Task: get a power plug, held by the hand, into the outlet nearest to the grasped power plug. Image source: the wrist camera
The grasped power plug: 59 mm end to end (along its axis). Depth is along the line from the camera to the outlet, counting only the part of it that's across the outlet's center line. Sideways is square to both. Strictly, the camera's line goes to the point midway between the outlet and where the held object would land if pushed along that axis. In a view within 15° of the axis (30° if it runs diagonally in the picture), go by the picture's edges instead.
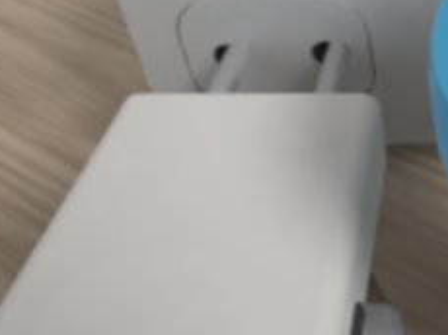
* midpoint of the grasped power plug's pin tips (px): (290, 47)
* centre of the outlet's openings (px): (277, 54)
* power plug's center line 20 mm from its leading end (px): (259, 133)
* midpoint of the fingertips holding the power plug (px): (198, 312)
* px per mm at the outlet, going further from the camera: 3.8
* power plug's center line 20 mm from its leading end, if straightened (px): (259, 133)
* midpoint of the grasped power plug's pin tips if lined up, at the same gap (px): (277, 55)
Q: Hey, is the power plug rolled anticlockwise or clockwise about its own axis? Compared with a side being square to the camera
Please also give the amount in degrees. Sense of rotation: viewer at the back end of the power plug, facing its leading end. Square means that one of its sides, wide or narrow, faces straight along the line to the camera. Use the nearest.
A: anticlockwise, 22°
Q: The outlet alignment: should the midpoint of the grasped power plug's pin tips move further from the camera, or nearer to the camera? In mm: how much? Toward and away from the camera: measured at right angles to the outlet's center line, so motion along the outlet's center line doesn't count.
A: further, 3 mm
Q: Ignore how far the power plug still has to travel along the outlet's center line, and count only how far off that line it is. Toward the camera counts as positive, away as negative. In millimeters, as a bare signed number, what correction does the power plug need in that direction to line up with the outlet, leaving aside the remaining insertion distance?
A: -3
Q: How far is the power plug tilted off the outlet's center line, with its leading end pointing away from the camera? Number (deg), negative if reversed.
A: 0
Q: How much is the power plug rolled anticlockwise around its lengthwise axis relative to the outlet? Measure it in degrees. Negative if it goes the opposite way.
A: -2
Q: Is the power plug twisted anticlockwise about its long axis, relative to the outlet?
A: no
